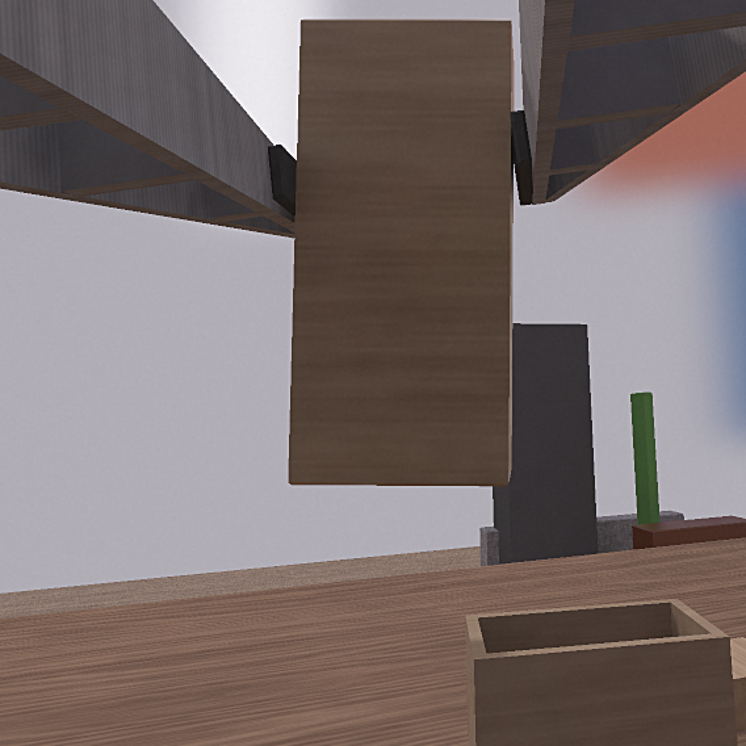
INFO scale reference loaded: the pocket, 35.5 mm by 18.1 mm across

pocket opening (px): (588, 625)
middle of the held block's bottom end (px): (407, 477)
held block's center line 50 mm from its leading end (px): (412, 175)
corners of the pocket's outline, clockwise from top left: (477, 617), (670, 602), (711, 633), (486, 653)
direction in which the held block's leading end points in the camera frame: [0.00, 1.00, -0.06]
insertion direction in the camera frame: [0.03, 0.99, -0.13]
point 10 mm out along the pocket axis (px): (585, 562)
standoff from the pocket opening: 2.57 cm
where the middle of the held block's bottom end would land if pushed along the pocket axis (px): (409, 643)
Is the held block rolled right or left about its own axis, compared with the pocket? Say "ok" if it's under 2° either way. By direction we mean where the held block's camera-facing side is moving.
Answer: left
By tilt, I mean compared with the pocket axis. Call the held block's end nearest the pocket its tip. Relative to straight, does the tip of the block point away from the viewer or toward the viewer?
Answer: away
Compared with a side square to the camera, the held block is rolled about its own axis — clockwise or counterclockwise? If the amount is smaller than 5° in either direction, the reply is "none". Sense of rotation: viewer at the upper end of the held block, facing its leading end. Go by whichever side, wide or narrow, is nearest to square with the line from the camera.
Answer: clockwise
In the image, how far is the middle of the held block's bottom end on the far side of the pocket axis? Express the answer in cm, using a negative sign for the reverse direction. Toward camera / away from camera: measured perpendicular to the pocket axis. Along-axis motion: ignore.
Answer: -0.47
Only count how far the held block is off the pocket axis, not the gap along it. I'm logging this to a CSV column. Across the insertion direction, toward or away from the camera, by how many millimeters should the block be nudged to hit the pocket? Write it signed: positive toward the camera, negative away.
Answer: -4.7
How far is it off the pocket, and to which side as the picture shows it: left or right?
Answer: 28.9 mm to the left
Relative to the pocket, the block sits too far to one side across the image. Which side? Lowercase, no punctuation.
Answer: left
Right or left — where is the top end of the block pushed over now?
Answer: It is pushed over to the right.
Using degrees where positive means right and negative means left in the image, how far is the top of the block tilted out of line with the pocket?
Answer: 2°
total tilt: 5°
